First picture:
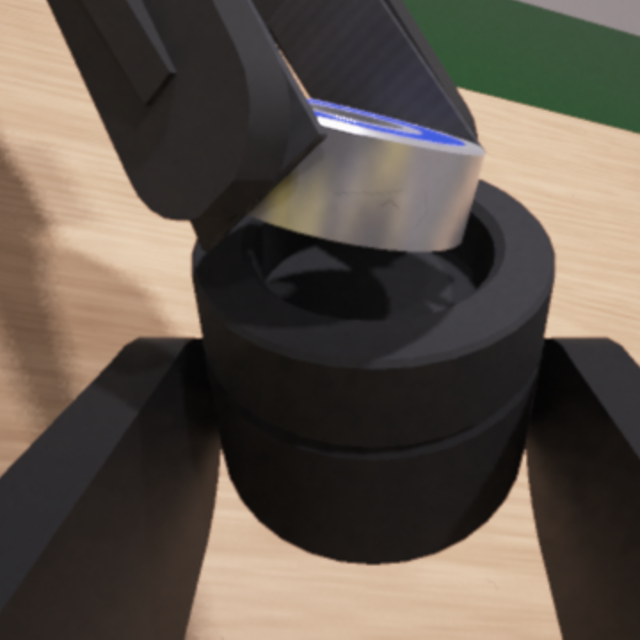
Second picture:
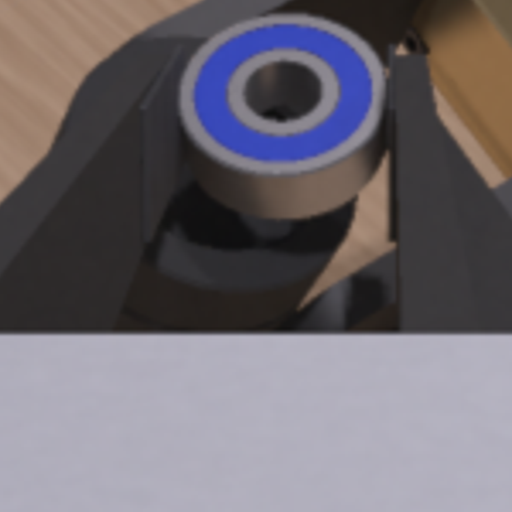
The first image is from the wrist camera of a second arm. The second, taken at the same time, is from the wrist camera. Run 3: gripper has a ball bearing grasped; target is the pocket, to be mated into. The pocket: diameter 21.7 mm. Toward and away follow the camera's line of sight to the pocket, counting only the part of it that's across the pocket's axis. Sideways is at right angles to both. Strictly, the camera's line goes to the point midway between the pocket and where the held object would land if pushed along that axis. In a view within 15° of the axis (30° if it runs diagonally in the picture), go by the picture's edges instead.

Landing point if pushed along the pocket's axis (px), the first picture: (334, 262)
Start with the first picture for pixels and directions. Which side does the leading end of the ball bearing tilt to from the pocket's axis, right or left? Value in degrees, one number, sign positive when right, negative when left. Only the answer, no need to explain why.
-14
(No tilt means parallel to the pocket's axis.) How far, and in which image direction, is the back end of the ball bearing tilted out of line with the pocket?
14° to the right
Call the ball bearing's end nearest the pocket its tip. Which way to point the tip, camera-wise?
Away from the camera.
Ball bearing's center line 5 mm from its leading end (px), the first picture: (346, 141)
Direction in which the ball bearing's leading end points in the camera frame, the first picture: [-0.24, 0.96, 0.16]
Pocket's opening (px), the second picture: (216, 155)
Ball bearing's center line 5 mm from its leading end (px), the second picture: (284, 103)
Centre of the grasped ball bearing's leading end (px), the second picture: (286, 134)
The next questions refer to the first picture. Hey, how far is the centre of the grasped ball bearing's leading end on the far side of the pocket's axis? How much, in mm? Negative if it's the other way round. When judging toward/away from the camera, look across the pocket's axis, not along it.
-4.3
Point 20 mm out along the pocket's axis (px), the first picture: (373, 5)
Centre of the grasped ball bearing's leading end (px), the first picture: (332, 202)
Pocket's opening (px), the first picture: (373, 233)
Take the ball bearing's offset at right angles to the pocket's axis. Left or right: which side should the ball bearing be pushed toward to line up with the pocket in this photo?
right
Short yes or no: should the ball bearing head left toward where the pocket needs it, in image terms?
No
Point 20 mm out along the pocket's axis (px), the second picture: (283, 37)
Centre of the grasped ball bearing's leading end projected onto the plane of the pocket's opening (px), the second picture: (267, 166)
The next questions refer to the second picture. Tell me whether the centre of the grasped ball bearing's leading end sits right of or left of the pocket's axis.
Right
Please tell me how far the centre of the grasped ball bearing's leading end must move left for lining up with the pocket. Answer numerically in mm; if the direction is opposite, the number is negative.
5.1
